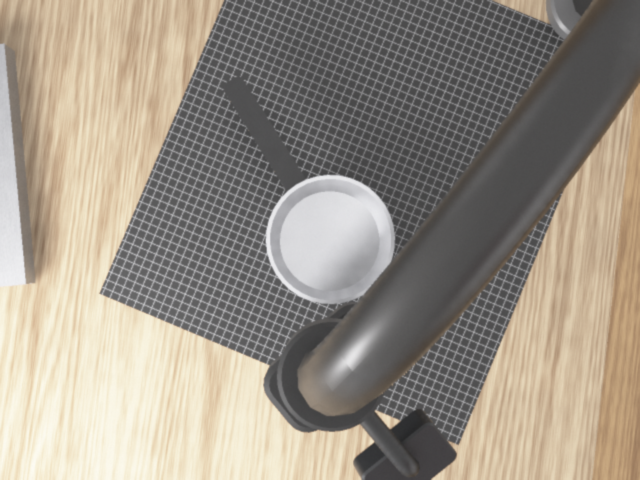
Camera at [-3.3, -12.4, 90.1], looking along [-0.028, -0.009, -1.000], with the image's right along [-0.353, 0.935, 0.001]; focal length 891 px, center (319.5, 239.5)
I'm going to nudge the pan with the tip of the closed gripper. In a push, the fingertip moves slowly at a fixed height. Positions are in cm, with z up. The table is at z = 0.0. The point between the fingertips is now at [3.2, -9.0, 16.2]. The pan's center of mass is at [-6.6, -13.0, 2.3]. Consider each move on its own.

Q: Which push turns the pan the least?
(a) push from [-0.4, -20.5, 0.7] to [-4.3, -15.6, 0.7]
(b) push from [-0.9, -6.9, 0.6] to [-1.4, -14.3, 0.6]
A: (a)

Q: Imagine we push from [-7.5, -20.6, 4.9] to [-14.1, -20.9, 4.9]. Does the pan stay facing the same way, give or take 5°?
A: No.
